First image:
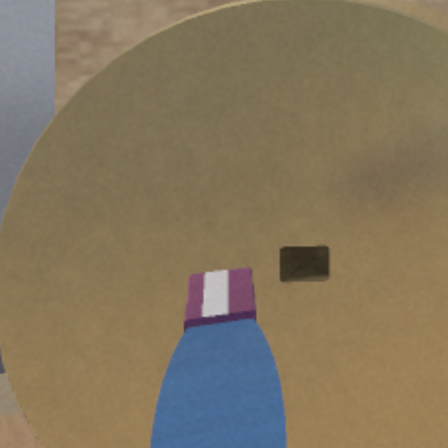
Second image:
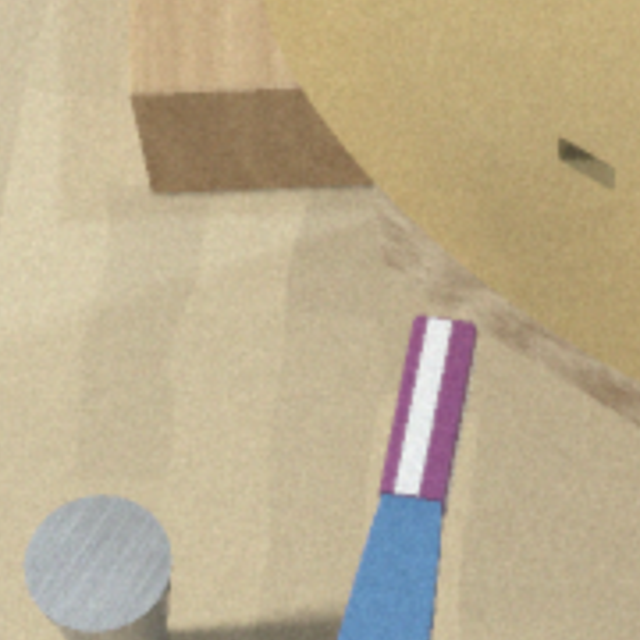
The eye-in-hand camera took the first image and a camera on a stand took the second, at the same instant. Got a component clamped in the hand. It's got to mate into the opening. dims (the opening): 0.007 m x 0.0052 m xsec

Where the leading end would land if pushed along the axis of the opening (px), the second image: [586, 145]
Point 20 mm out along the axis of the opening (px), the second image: [476, 308]

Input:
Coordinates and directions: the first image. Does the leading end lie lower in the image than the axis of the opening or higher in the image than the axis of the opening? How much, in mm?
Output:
3.8 mm higher

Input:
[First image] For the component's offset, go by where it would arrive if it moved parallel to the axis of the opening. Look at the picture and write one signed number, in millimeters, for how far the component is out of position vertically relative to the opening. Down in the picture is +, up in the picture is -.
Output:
-3.8 mm

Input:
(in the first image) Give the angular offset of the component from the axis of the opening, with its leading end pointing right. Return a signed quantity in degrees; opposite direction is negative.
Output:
-25

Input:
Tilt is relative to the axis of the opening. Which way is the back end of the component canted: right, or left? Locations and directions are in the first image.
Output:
It's canted right.
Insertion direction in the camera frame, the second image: [0.56, -0.75, 0.36]
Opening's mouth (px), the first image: [304, 264]

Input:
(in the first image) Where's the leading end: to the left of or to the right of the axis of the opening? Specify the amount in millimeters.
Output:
0.0 mm
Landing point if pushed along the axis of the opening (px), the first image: [304, 238]
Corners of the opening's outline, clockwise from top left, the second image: [557, 134], [614, 168], [614, 192], [558, 159]

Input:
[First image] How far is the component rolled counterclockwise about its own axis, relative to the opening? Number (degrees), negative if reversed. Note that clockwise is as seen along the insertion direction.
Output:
0
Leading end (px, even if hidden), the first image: [221, 288]
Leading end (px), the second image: [447, 327]
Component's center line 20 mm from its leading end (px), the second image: [411, 509]
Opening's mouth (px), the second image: [586, 163]
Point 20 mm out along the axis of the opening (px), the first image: [240, 306]
